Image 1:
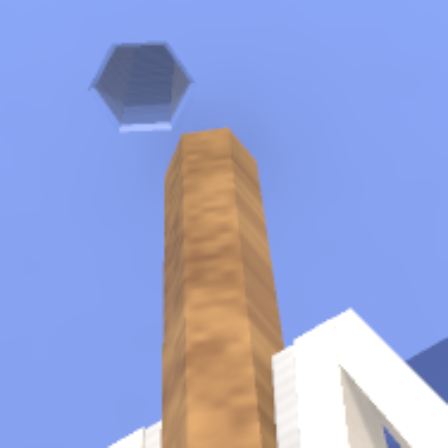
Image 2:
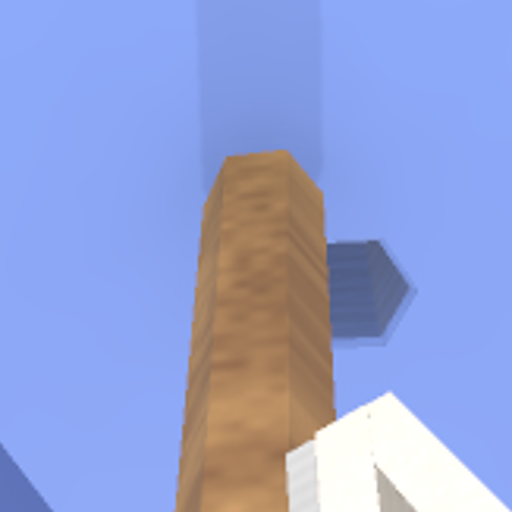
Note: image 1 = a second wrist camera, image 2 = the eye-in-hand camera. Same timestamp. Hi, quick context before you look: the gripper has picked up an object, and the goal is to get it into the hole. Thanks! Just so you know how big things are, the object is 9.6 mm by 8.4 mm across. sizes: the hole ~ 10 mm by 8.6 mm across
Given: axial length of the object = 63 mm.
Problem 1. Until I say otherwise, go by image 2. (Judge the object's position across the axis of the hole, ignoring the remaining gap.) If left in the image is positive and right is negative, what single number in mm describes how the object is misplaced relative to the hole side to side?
+6.0 mm
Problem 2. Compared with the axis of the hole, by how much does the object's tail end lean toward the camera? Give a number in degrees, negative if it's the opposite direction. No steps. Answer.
-1.1
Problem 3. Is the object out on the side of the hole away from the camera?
No
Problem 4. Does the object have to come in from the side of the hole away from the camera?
No
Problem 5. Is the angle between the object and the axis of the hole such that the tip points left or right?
Right
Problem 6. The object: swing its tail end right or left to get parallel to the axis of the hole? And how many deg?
2.0° right
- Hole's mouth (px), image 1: (142, 87)
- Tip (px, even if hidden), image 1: (210, 165)
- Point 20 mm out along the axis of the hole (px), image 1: (130, 168)
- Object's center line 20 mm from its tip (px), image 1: (216, 252)
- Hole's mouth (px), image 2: (349, 293)
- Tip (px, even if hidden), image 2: (263, 197)
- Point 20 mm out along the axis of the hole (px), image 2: (369, 425)
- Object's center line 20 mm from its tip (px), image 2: (260, 322)
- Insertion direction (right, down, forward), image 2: [-0.02, -0.25, 0.97]
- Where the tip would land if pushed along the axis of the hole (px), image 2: (263, 195)
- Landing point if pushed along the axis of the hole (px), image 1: (210, 164)
